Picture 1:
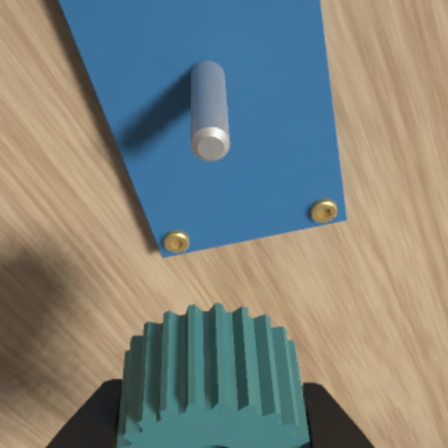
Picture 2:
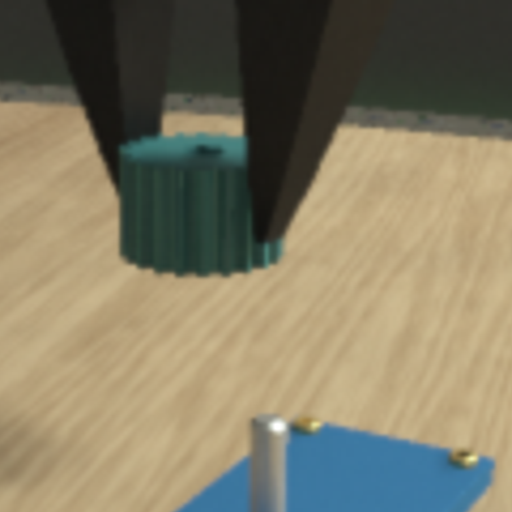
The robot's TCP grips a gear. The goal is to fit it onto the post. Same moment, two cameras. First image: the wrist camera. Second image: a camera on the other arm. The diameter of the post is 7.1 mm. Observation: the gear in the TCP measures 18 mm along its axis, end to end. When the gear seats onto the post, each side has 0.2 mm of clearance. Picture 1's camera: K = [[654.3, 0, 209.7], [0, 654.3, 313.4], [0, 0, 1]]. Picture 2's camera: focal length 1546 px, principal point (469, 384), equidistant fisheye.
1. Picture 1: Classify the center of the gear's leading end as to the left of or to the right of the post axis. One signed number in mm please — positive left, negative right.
1.2

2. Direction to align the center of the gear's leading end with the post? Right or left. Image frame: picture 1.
right

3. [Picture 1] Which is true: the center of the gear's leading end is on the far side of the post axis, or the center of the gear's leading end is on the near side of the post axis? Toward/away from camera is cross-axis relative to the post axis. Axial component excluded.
far side
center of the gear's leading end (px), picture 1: (211, 363)
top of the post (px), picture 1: (210, 147)
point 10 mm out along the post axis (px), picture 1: (212, 180)
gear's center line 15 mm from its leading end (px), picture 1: (213, 442)
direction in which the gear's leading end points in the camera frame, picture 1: [-0.02, -0.73, 0.69]
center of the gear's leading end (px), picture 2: (201, 252)
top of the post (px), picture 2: (268, 418)
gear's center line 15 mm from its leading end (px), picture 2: (202, 167)
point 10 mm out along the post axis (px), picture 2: (269, 367)
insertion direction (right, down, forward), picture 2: [-0.06, 0.93, 0.37]
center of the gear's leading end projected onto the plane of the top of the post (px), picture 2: (201, 445)
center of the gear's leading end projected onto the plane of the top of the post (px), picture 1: (206, 224)

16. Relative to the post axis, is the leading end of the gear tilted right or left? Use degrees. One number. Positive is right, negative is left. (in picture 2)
0
